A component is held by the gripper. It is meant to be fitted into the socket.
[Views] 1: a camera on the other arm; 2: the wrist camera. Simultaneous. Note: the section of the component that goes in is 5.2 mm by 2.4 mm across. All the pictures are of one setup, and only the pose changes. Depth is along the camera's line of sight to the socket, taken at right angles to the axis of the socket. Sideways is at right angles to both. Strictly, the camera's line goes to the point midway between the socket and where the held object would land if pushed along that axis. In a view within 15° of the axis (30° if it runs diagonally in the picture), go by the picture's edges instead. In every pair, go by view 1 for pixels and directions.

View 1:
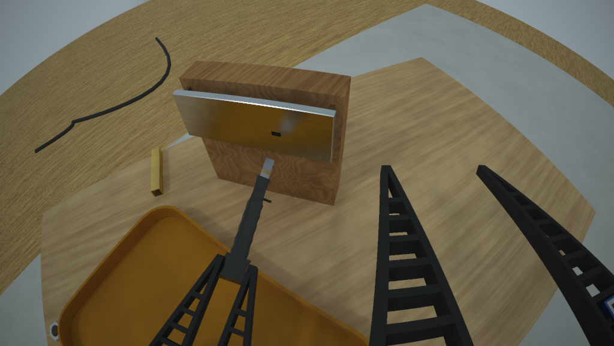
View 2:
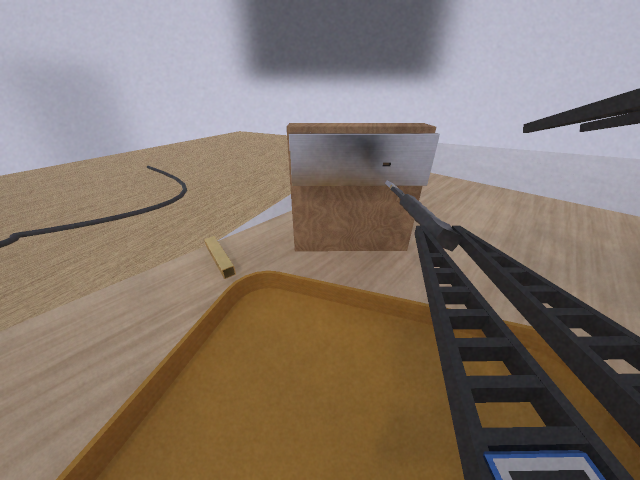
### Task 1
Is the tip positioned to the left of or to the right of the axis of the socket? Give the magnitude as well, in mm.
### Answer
right, 3 mm
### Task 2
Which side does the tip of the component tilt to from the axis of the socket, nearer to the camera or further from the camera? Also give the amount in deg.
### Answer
further, 2 degrees
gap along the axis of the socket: 12 mm

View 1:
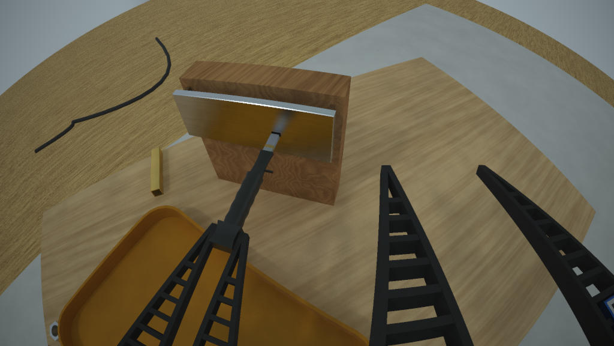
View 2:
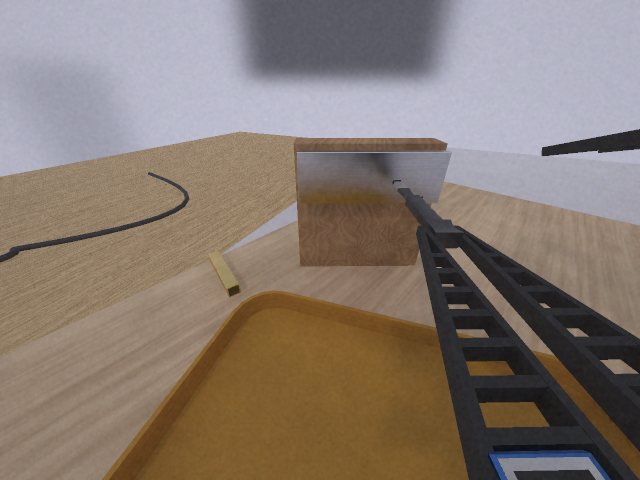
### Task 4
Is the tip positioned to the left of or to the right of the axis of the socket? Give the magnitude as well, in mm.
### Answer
0 mm
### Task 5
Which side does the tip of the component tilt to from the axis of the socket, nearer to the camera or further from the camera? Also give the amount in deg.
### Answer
0 degrees
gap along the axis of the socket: 1 mm

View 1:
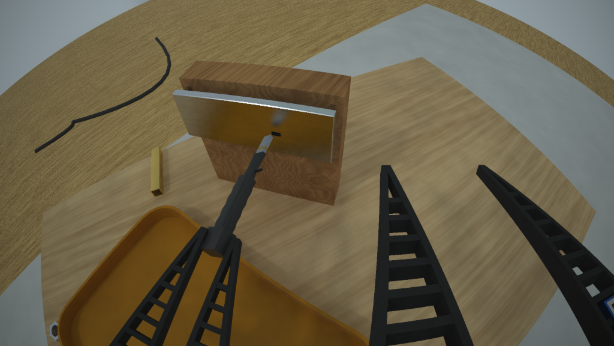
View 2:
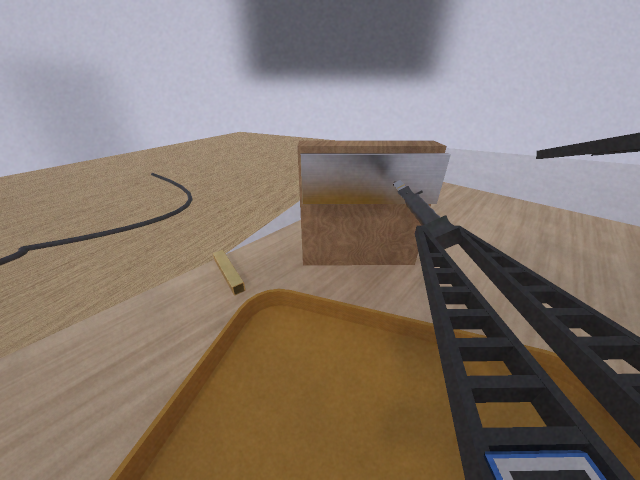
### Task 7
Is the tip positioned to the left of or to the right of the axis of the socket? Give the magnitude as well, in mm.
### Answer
left, 3 mm
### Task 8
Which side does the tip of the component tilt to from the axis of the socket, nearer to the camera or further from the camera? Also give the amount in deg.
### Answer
0 degrees
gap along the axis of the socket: 5 mm

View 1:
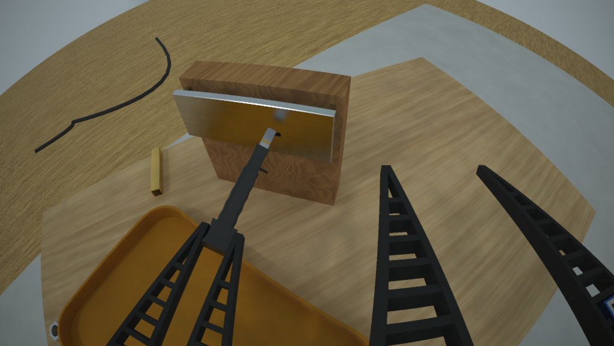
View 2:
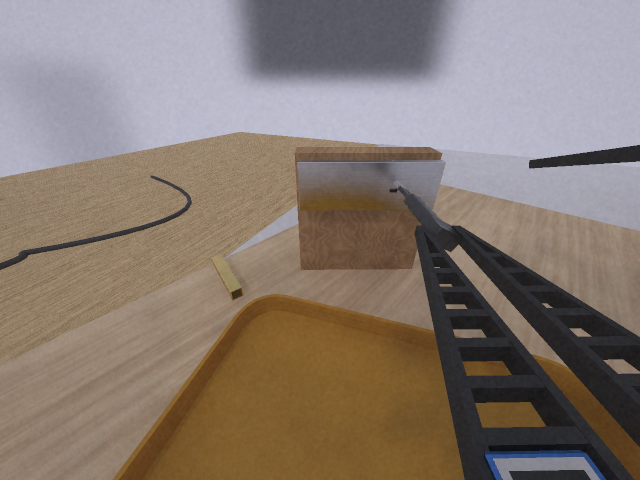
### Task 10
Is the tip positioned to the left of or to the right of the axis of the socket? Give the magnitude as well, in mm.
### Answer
left, 3 mm
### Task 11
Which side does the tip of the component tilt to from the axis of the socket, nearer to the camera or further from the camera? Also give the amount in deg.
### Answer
0 degrees
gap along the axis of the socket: 5 mm

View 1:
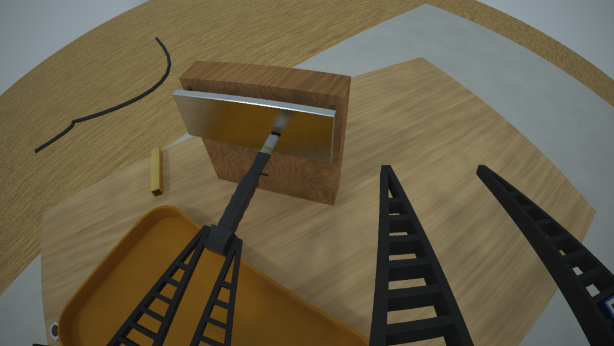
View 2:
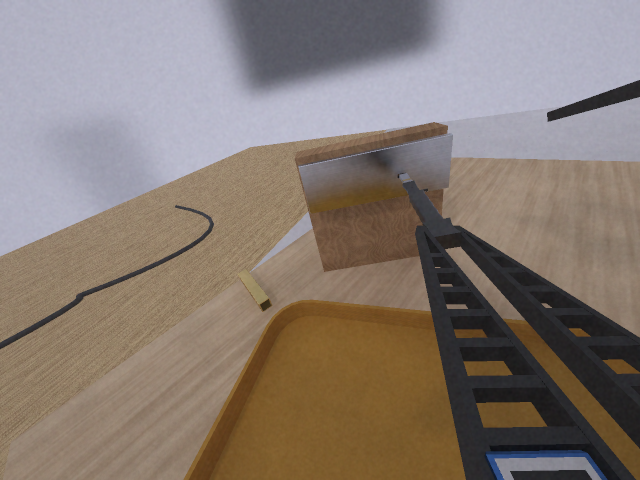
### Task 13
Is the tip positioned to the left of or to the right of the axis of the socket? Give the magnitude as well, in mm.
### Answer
0 mm
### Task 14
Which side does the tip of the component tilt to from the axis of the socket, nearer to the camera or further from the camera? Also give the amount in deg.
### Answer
nearer, 5 degrees
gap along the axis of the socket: 3 mm

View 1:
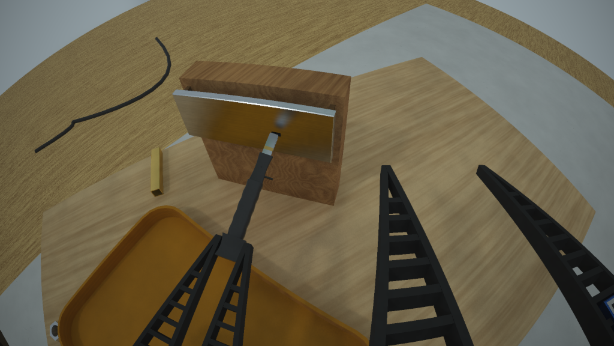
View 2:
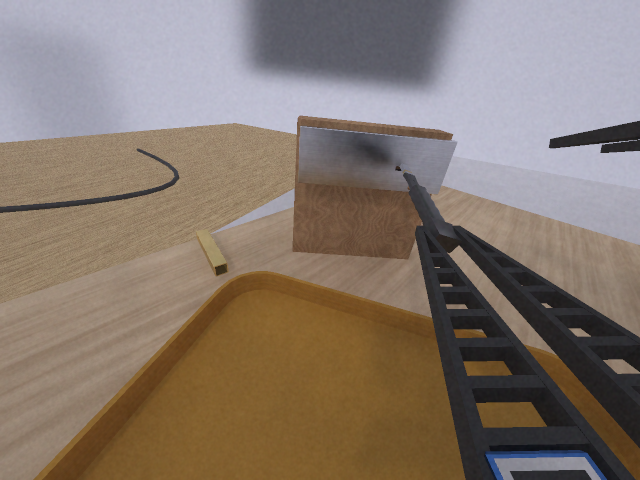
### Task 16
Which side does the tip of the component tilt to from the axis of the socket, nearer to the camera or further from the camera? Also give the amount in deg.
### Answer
nearer, 11 degrees
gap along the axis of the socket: 4 mm
